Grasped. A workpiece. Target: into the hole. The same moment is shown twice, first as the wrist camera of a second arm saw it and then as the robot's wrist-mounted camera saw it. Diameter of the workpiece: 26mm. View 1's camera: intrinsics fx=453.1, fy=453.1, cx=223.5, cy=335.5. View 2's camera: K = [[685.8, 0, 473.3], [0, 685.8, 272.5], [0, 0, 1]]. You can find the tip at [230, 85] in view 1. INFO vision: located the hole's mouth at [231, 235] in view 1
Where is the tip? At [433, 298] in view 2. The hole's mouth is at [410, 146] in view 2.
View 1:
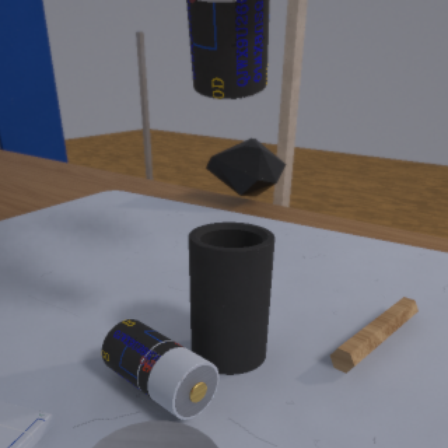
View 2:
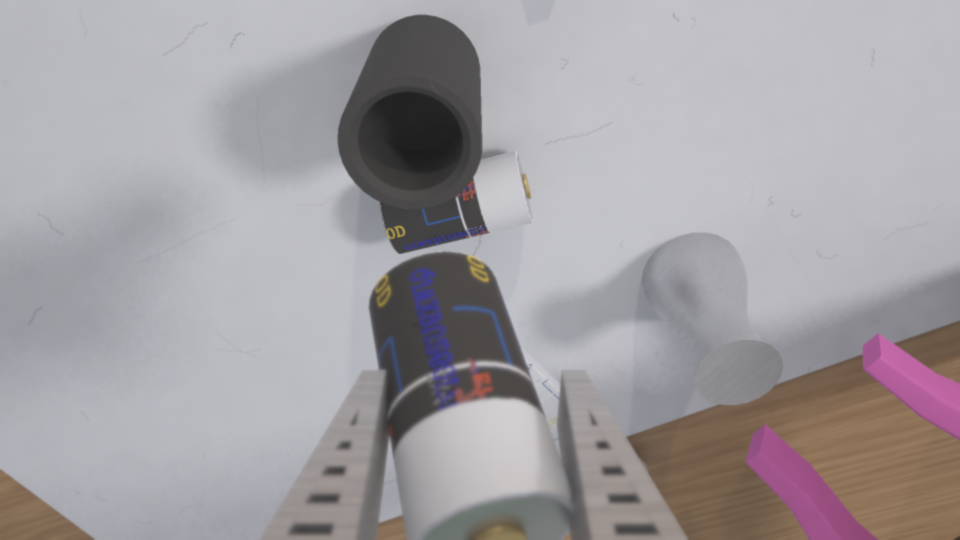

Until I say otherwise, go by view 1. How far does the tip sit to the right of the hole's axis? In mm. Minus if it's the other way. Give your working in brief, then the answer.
Tip at [230, 85], hole at [231, 235]
Gap along the axis ≈ 58.3 mm
Pushed straight in, it lands at [227, 244]
Its miss has a component of 4.4 px to the left
Scale that way ≈ 2.32 px/mm
Offset = 4.4 / 2.32 = 1.9 mm
=> -1.9

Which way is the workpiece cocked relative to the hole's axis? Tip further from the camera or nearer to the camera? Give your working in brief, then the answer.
If it were straight, the workpiece would be seen about 88° from end-on
It's seen about 71° from end-on
Its tail end leans 88 - 71 = 17° nearer to the camera, so its tip points further from the camera
=> Further

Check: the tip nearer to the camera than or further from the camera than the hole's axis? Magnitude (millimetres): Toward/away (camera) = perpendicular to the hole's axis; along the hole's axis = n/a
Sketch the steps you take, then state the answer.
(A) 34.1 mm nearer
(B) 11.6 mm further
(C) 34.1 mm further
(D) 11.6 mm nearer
View 1: tip at [230, 85], hole at [231, 235]
View 2: tip at [433, 298], hole at [410, 146]
Let g be the gap along the axis, d the offset away from view 1's camera, and s the offset to the right in view 1
s ≈ -1.9 mm
In view 1 it looks 51.4 mm out along the axis: 0.95 g + 0.32 d = 51.4
In view 2 it looks 10.4 mm across the axis (right is positive): -0.95 d + 0.32 s = 10.4
Solving: g = 58.0 mm, d = -11.6 mm
=> D

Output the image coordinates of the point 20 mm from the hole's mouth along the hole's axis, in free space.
[232, 188]

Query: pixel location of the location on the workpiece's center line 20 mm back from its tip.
[228, 18]

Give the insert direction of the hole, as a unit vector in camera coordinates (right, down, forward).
[-0.02, 0.85, 0.52]

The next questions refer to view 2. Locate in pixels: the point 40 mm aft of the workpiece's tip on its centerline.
[480, 478]

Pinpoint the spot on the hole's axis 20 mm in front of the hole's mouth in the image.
[403, 179]

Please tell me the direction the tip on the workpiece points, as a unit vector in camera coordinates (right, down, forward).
[-0.22, -0.69, 0.69]

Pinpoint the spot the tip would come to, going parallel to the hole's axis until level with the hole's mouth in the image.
[444, 172]
